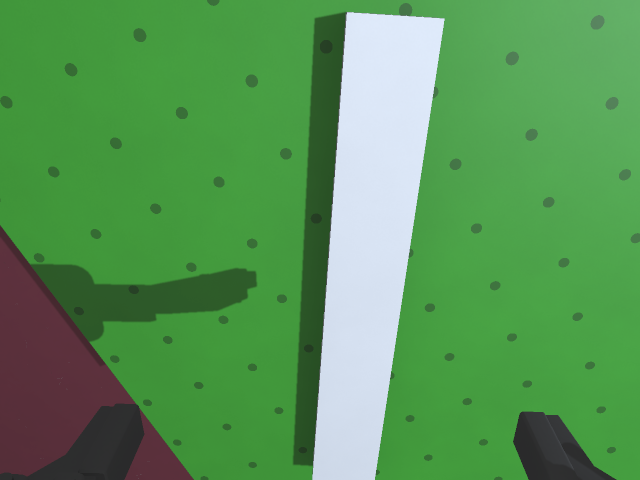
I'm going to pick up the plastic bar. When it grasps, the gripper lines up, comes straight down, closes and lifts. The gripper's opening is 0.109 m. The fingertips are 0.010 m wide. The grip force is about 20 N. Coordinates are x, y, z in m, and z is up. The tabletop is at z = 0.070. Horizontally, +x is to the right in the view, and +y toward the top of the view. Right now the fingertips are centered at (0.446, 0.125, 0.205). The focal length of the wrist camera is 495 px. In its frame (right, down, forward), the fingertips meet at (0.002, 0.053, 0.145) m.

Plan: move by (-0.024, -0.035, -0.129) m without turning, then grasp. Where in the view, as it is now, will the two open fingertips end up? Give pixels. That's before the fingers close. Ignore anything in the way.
(190, 292) and (384, 295)

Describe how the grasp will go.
A finger hits the plastic bar on the way in.

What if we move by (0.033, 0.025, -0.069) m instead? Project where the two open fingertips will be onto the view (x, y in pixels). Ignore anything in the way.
(275, 242) and (552, 246)

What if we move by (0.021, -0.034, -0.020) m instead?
(233, 448) and (540, 455)

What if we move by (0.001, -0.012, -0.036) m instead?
(184, 368) and (479, 373)

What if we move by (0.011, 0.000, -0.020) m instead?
(197, 374) and (530, 381)

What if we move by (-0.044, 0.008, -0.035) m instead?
(50, 325) and (359, 330)

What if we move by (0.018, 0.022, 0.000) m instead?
(194, 359) and (596, 366)

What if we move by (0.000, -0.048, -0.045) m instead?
(197, 423) and (459, 428)
